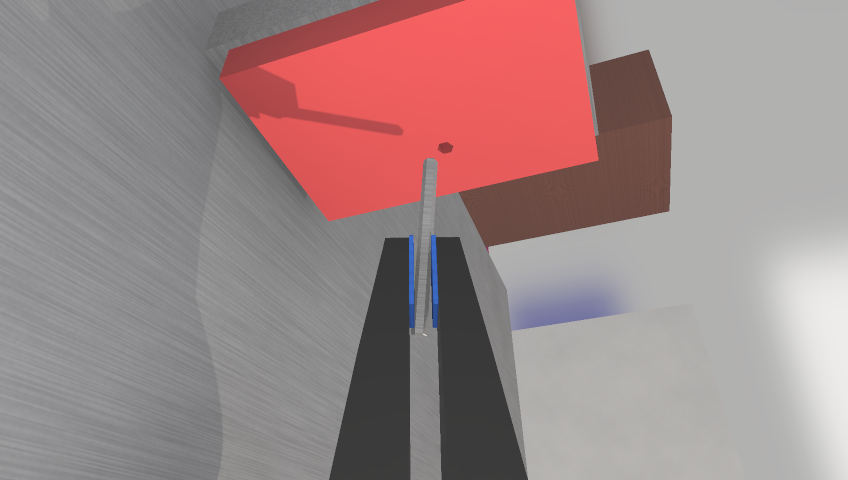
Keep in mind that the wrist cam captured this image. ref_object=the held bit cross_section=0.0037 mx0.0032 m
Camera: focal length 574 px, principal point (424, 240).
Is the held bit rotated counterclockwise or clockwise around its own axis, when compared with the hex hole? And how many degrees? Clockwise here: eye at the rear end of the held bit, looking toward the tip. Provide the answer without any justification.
20° clockwise
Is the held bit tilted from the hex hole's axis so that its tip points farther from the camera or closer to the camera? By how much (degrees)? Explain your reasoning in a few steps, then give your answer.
If it were straight, the held bit would be seen about 45° from end-on
It's seen about 59° from end-on
Its rear end leans 59 - 45 = 14° farther from the camera, so its tip points closer to the camera
Final answer: 14° closer
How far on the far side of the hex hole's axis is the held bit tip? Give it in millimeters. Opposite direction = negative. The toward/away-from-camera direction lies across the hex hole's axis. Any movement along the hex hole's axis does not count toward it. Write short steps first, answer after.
Tip at (430, 160), hex hole at (445, 148)
Gap along the axis ≈ 7.3 mm
Pushed straight in, it lands at (430, 141)
Its miss has a component of 7.1 px closer to the camera
Scale that way ≈ 2.74 px/mm
Offset = 7.1 / 2.74 = 2.6 mm
Final answer: -2.6
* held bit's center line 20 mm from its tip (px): (425, 231)
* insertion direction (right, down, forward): [0.00, -0.80, 0.60]
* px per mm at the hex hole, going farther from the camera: 2.7
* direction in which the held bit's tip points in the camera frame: [0.06, -0.92, 0.39]
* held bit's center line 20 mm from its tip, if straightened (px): (430, 221)
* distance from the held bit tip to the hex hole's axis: 4.7 mm
